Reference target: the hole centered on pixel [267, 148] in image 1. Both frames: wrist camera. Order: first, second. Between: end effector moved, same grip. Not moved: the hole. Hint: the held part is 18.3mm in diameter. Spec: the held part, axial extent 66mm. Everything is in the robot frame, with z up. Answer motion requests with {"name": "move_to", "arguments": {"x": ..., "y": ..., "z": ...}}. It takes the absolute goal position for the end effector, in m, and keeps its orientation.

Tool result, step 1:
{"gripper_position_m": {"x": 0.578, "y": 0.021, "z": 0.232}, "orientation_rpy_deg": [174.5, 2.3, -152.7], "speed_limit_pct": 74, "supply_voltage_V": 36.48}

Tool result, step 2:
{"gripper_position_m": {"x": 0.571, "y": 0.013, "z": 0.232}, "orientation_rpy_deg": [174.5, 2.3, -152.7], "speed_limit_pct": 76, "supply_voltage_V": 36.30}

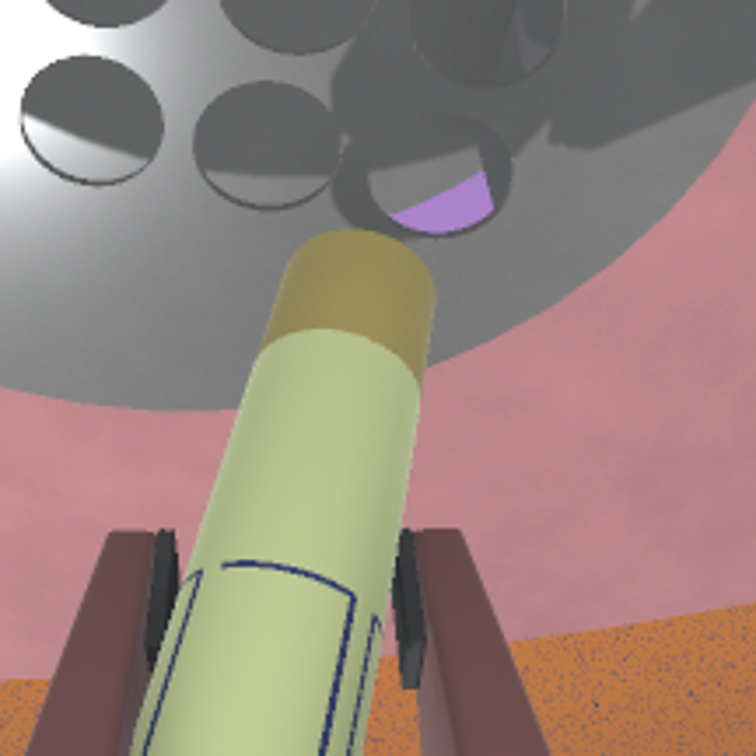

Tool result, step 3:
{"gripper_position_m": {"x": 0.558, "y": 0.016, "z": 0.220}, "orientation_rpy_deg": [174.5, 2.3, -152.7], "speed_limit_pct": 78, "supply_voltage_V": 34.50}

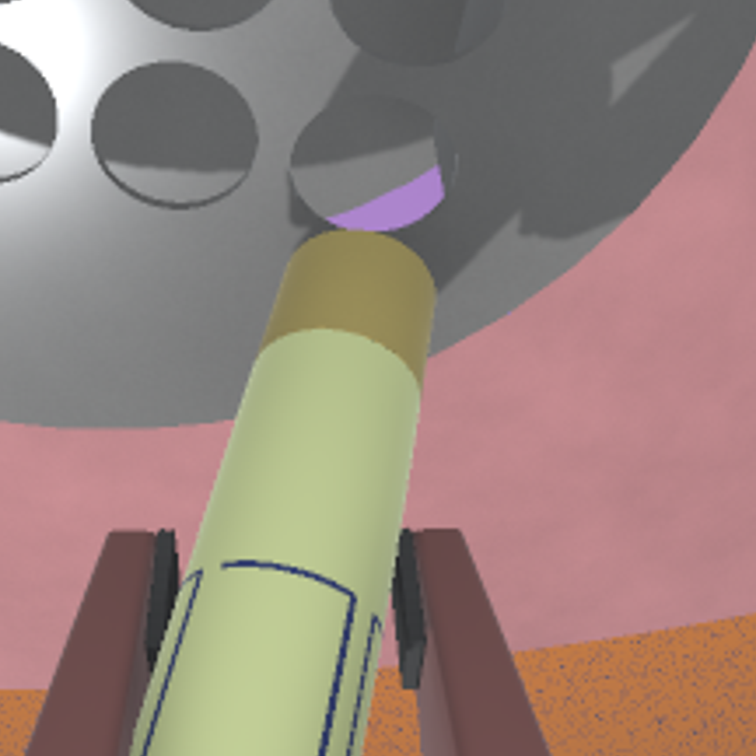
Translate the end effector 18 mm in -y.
{"name": "move_to", "arguments": {"x": 0.558, "y": -0.002, "z": 0.220}}

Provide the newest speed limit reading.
78%
